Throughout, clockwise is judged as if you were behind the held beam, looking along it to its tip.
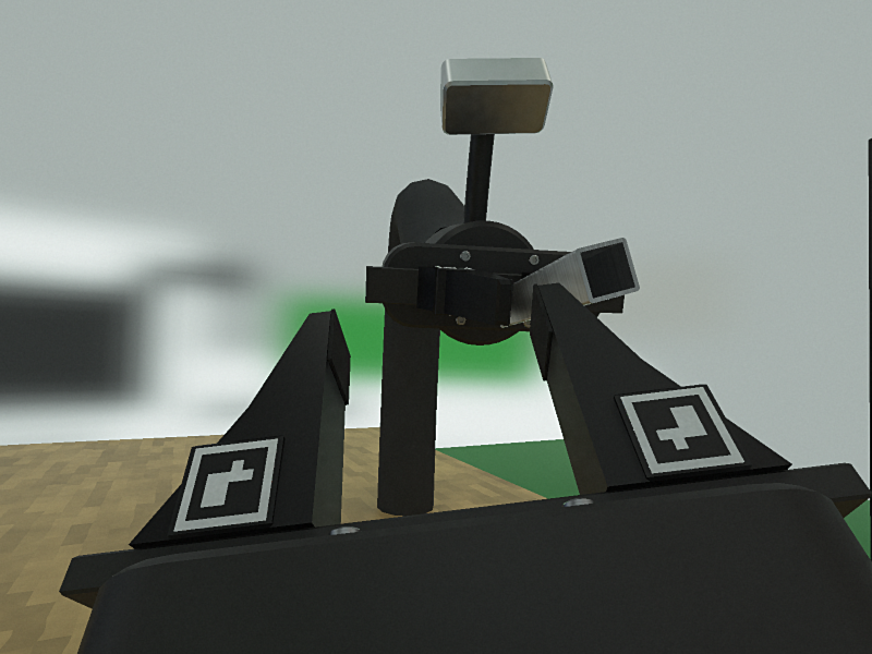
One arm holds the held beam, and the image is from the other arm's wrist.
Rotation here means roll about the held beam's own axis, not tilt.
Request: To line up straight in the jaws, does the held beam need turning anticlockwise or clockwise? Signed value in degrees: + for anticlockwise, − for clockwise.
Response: 17
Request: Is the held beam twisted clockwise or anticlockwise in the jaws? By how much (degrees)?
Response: clockwise, 17°
